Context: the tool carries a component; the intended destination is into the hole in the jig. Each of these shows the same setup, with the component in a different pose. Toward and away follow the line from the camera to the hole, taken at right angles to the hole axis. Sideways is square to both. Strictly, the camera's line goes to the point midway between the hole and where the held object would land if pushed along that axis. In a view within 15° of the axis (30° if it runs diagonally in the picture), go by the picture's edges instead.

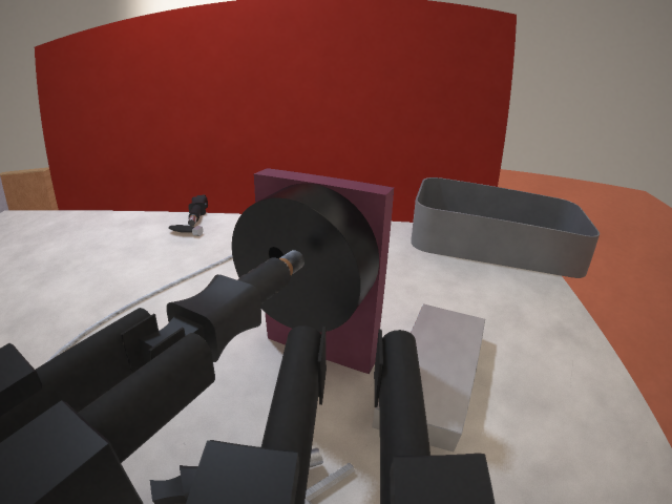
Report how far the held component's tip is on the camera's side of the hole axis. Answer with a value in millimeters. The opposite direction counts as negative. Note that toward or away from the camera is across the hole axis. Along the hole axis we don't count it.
21
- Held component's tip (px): [296, 259]
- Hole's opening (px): [275, 255]
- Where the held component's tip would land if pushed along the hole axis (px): [305, 251]

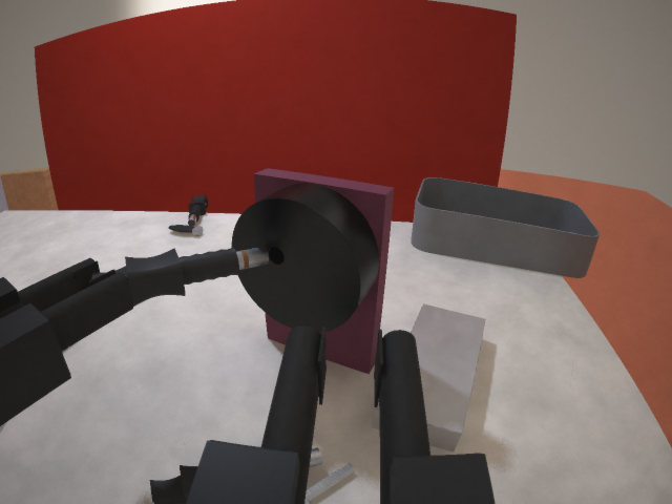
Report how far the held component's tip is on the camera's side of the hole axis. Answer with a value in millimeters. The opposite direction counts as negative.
-3
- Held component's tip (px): [265, 255]
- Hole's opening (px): [275, 255]
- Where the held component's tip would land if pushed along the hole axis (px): [269, 252]

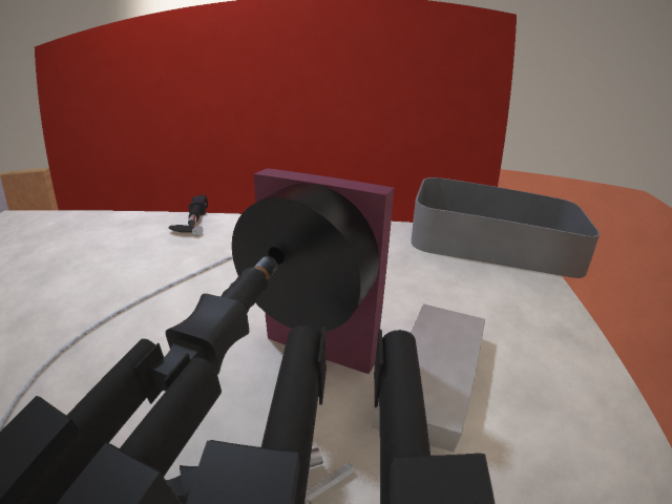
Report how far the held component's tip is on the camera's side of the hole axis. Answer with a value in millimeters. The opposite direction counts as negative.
-1
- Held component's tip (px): [269, 263]
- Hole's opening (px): [275, 255]
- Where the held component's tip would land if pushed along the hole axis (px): [276, 258]
